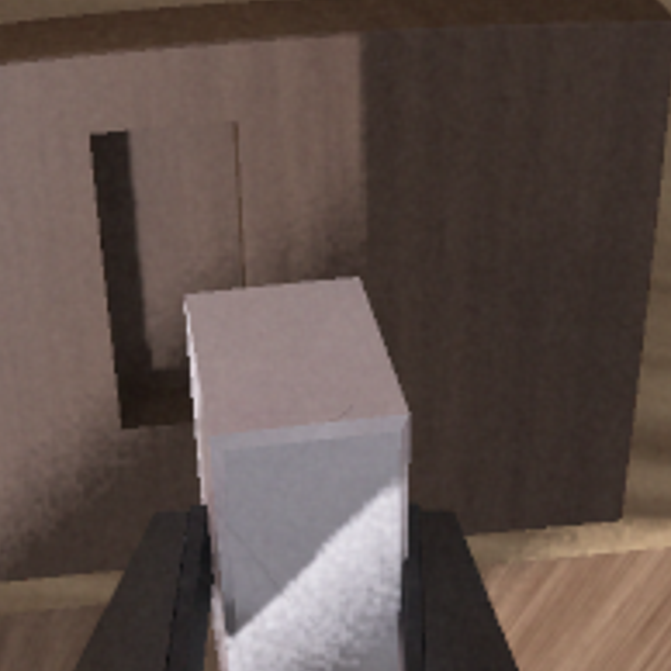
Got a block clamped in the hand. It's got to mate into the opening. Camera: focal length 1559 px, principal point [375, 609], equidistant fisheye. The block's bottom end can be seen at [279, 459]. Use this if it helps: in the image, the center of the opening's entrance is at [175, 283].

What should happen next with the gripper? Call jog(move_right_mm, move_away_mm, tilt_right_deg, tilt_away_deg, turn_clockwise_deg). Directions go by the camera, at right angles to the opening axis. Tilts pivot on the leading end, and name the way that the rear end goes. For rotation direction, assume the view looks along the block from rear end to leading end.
jog(-7.8, 1.4, -2, 0, 0)
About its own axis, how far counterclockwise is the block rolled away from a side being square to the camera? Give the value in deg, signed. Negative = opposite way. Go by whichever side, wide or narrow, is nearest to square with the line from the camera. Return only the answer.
-9
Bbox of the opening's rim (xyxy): [88, 120, 253, 429]
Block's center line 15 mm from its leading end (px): [303, 562]
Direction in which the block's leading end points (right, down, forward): [-0.18, -0.65, 0.74]
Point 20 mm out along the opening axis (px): [185, 380]
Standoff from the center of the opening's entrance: 37 mm
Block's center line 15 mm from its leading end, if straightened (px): [298, 564]
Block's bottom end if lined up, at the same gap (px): [195, 483]
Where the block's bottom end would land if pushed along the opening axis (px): [244, 262]
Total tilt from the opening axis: 2 degrees
